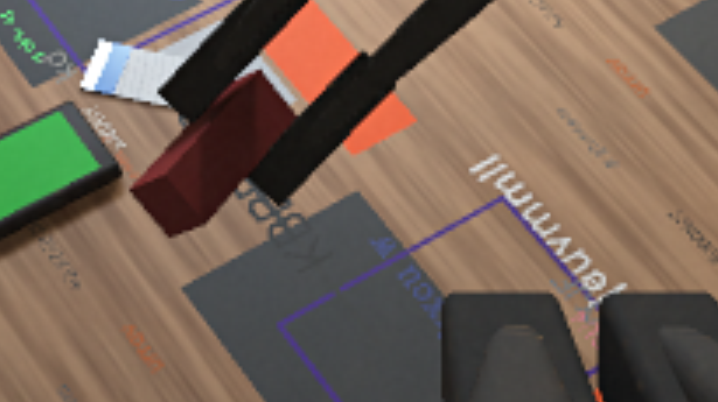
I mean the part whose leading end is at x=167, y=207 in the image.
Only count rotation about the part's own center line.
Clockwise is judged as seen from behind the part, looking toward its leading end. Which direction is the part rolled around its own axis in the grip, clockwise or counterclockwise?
Counterclockwise

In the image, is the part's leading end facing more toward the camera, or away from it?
Toward
